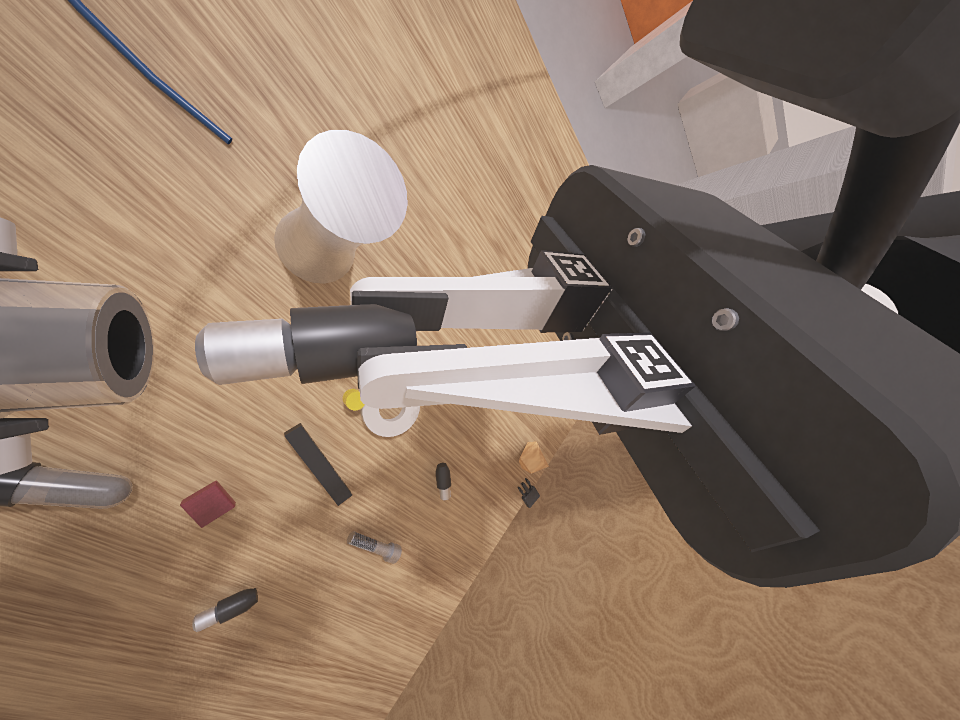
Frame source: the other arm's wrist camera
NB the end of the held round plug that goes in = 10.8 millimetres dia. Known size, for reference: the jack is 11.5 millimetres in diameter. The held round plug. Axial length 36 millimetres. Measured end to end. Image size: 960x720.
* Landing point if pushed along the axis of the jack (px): [118, 356]
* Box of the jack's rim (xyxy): [106, 310, 145, 380]
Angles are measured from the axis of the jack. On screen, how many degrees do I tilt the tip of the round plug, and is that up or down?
6°, up
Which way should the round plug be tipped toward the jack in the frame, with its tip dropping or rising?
rising
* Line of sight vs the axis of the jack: 68°
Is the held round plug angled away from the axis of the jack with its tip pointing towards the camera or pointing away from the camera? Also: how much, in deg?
0°
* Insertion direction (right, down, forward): [-0.90, 0.02, -0.44]
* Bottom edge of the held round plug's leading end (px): [207, 377]
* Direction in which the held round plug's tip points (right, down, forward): [-0.89, 0.12, -0.44]
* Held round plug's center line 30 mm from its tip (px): [382, 338]
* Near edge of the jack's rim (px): [106, 344]
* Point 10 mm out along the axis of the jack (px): [204, 345]
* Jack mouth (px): [127, 345]
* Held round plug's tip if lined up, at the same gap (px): [208, 345]
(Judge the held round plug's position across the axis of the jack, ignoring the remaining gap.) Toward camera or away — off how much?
2.8 mm toward the camera.
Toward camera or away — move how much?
2.8 mm away from the camera.
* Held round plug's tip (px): [203, 355]
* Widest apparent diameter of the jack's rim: 70 px
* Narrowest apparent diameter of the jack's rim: 38 px
